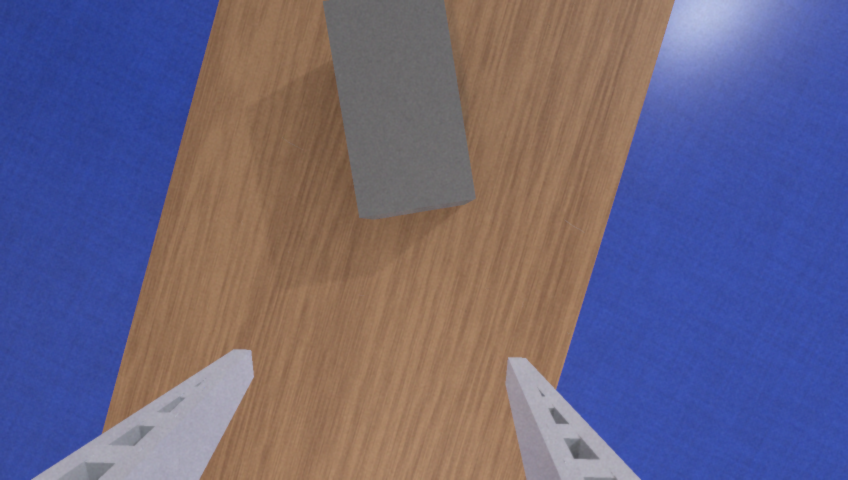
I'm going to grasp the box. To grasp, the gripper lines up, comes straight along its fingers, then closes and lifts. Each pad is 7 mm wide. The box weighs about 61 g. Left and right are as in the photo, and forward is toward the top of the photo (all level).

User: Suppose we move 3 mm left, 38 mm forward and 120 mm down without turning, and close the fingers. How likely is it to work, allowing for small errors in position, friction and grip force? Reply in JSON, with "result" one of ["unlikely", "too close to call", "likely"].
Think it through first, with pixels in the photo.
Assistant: Open fingertips: (338, 216) and (456, 219)
Their height above the table: 14 mm
Way in: clear.
The fingers overlap it by 16 mm from their tips.
They meet a corner or a slope.
That's too steep for friction to hold.
Answer: {"result": "unlikely"}

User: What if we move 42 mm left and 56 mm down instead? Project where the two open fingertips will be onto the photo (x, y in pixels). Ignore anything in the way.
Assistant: (200, 314) and (364, 319)

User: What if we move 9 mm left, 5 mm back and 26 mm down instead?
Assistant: (258, 351) and (461, 357)

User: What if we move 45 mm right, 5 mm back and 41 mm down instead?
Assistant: (435, 337) and (616, 343)

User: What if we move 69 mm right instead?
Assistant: (541, 363) and (796, 371)

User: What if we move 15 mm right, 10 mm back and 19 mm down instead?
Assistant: (330, 376) and (544, 383)

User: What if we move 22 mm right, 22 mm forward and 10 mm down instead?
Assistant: (350, 266) and (584, 273)

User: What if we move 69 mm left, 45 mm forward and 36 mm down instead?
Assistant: (81, 189) and (270, 194)
